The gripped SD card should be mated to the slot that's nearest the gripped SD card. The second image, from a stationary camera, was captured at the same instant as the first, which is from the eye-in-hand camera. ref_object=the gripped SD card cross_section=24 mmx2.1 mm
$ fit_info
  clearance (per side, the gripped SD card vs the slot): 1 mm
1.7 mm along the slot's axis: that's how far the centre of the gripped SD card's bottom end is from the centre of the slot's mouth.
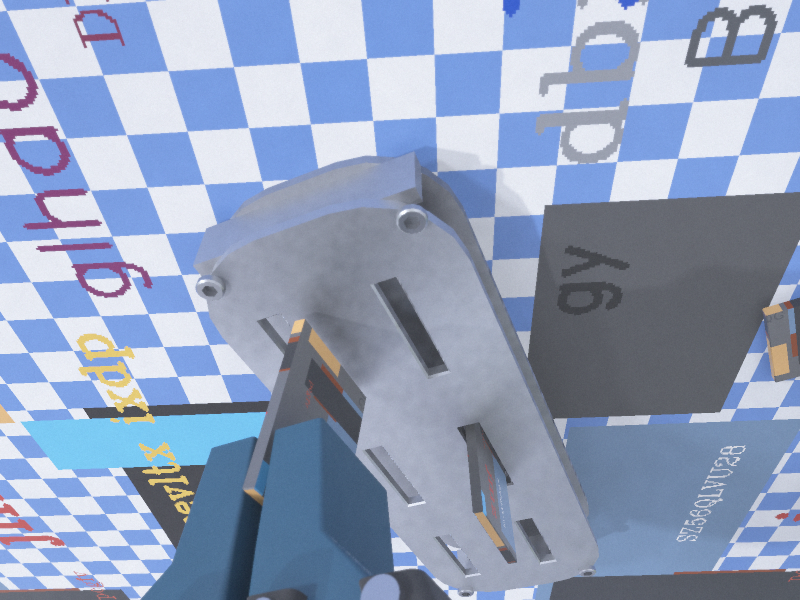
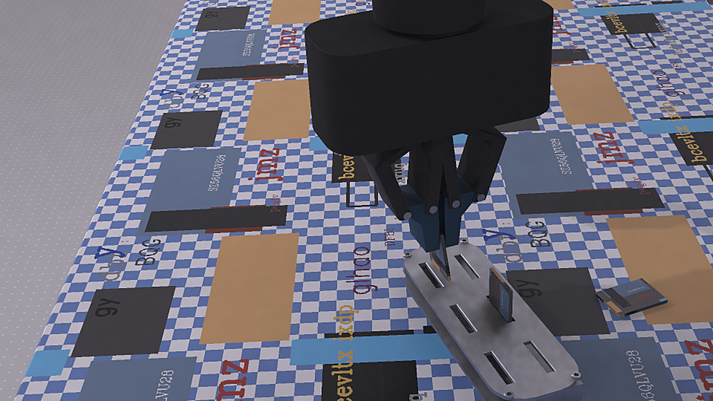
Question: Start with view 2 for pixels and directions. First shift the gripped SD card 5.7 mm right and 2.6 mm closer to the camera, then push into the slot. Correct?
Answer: Not yet. That move goes the wrong way. Swing the gripped SD card's tail end 7° right and 3° farther from the camera, pivoting on its leading end. Move the gripped SD card 5.7 mm left and 2.6 mm closer to the camera. Then slide it straight in.
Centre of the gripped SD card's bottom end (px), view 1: [332, 360]
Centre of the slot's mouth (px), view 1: [305, 363]
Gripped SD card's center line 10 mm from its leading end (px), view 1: [321, 405]
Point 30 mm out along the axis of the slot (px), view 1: [284, 508]
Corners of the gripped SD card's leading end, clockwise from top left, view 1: [295, 320], [305, 317], [366, 396], [357, 398]
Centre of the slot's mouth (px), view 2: [430, 275]
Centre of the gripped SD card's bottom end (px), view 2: [440, 269]
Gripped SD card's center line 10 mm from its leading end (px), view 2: [438, 256]
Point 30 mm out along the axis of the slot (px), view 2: [429, 230]
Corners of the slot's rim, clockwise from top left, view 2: [418, 264], [425, 262], [443, 286], [436, 288]
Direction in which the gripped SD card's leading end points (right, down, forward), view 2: [0.18, 0.82, 0.54]
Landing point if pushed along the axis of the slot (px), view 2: [440, 272]
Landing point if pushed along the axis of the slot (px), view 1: [333, 353]
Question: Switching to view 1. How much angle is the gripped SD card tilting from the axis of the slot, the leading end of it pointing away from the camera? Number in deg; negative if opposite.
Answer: -4
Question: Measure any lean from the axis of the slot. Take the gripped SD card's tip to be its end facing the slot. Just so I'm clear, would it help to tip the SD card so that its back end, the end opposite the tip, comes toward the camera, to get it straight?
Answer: Yes
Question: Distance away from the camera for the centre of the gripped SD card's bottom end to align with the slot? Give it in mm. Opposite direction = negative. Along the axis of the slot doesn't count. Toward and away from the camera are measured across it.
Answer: 3.6
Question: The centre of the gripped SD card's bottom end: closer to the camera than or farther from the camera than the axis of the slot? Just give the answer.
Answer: Closer
